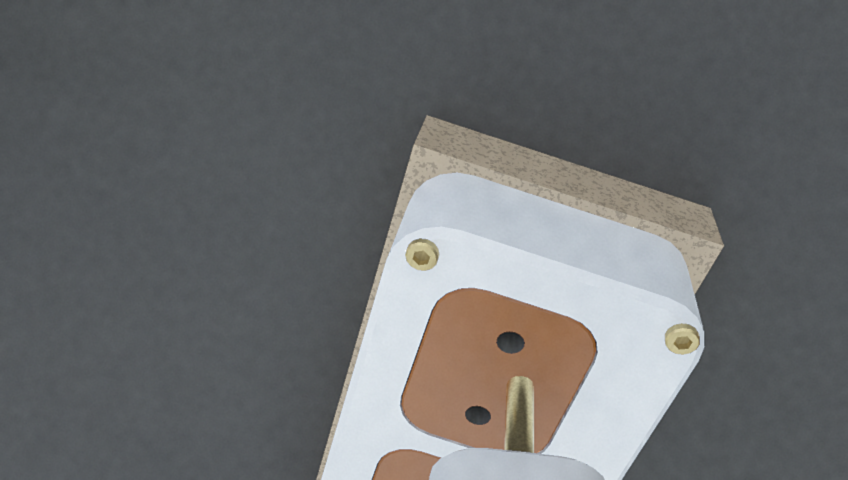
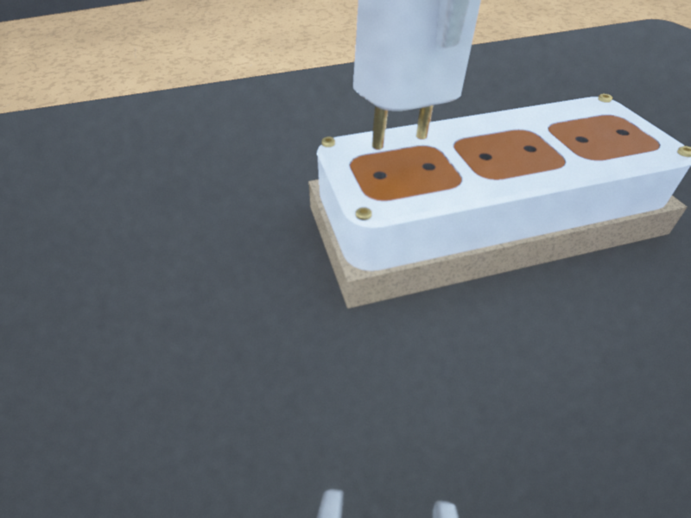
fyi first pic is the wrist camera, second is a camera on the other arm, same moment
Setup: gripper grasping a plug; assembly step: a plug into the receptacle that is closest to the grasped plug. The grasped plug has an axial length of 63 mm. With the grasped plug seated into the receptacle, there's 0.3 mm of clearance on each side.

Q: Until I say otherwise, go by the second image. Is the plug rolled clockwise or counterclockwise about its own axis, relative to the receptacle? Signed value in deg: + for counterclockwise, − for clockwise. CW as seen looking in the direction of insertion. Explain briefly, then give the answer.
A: Across its tip, its midline runs from (372, 149) to (425, 136)
Matched to the receptacle, that would run from (368, 145) to (429, 140)
So it's rolled about 13° counterclockwise
Final answer: 13
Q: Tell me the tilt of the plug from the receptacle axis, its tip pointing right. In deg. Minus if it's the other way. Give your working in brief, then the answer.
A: Tip at (399, 142)
30 mm back along its center line: (411, 54)
If it were straight, that would be at (407, 57)
The difference has a component of 3.9 px right
At about 3.25 px/mm, that's 3.9 / 3.25 = 1.2 mm
Its back end leans asin(1.2 / 30) = 2° that way, so its tip points left
Final answer: -2
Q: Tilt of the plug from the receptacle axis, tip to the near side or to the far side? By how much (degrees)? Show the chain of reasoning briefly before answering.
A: Tip at (399, 142)
30 mm back along its center line: (411, 54)
If it were straight, that would be at (407, 57)
The difference has a component of 3.7 px to the far side
At about 1.28 px/mm, that's 3.7 / 1.28 = 2.9 mm
Its back end leans asin(2.9 / 30) = 6° that way, so its tip points to the near side
Final answer: 6° to the near side
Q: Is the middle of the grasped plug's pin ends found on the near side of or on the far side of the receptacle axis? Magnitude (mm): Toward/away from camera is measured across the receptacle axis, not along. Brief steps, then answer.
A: The second image: tip at (399, 142), receptacle at (404, 171)
The first image: tip at (514, 421), receptacle at (493, 380)
Let g be the gap along the axis, d the offset away from the second image's camera, and s the offset to the right in the second image
s ≈ -2.7 mm
In the second image it looks 9.7 mm out along the axis: 0.82 g + 0.57 d + 0.01 s = 9.7
In the first image it looks 4.4 mm across the axis (right is positive): 0.8 d - 0.6 s = 4.4
Solving: g = 9.4 mm, d = 3.5 mm
Final answer: 3.5 mm to the far side
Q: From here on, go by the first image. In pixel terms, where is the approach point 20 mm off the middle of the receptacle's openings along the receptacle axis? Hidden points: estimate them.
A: (482, 466)
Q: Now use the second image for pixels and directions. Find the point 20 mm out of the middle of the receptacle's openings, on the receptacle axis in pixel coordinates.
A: (409, 120)
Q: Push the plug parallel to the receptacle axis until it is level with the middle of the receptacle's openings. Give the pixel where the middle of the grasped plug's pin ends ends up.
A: (397, 165)
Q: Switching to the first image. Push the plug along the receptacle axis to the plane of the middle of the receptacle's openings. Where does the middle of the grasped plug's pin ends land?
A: (517, 383)
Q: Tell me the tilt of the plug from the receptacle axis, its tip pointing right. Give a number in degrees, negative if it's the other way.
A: -3
